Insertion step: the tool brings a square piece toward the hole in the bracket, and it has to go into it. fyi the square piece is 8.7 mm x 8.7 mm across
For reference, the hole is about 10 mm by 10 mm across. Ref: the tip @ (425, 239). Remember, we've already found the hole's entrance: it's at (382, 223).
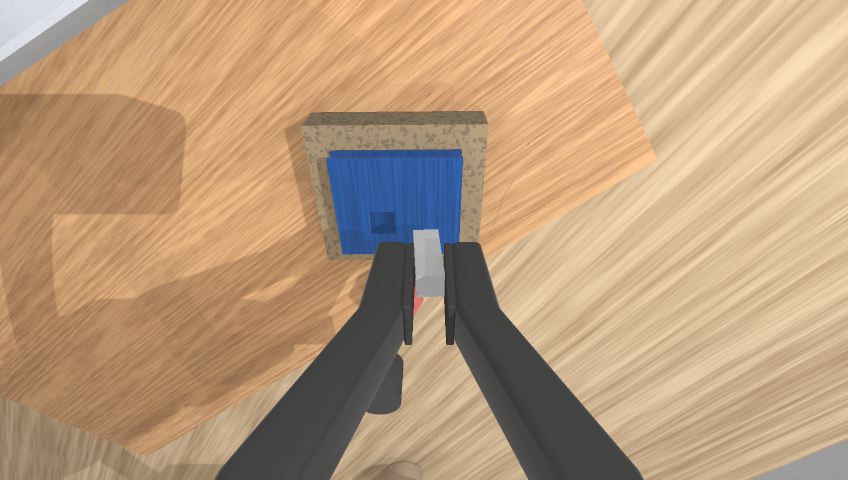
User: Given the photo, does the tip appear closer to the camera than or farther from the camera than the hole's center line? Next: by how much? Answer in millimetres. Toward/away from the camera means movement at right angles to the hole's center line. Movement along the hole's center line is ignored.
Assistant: 2.5 mm closer
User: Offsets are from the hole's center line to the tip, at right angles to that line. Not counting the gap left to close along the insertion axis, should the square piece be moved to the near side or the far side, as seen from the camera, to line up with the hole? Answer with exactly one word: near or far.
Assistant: far
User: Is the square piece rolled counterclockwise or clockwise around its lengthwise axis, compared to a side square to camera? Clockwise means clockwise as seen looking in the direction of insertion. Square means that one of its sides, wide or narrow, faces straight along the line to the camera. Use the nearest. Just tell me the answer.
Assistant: clockwise
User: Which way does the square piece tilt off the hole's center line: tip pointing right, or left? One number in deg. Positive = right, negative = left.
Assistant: -4
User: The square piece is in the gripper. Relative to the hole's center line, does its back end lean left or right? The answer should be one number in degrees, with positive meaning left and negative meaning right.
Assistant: -4
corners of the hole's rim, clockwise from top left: (368, 212), (394, 211), (396, 233), (370, 233)
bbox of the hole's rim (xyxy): [368, 211, 396, 233]
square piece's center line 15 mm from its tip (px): (428, 266)
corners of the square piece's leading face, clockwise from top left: (413, 230), (438, 229), (437, 249), (413, 250)
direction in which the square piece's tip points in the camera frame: [-0.07, -0.57, 0.82]
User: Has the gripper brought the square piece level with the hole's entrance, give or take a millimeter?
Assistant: no
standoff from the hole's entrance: 11.8 mm
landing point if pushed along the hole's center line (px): (425, 222)
